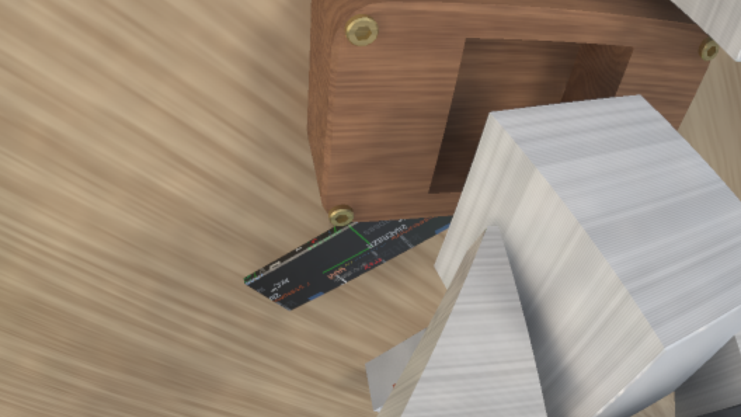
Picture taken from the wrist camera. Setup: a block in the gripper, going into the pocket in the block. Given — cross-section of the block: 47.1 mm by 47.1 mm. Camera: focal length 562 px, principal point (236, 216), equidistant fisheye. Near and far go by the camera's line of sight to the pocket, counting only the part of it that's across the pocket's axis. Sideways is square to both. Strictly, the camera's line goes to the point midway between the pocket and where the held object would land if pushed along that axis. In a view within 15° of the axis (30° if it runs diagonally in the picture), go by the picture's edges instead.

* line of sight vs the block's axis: 61 degrees
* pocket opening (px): (531, 122)
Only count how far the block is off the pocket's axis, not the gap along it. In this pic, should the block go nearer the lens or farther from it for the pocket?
Nearer
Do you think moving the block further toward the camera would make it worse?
No
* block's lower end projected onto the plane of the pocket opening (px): (514, 137)
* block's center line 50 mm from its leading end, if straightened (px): (625, 368)
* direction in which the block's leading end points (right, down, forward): [-0.23, -0.71, 0.66]
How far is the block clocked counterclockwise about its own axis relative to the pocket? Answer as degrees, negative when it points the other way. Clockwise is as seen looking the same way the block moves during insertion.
-2
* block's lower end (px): (538, 181)
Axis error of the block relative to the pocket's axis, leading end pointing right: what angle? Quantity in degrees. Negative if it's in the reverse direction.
-9
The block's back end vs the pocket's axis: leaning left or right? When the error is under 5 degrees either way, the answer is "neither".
right
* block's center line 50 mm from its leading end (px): (659, 354)
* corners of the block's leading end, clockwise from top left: (488, 110), (638, 93), (569, 228), (433, 264)
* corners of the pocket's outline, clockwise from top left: (465, 37), (634, 46), (574, 185), (427, 194)
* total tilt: 11 degrees
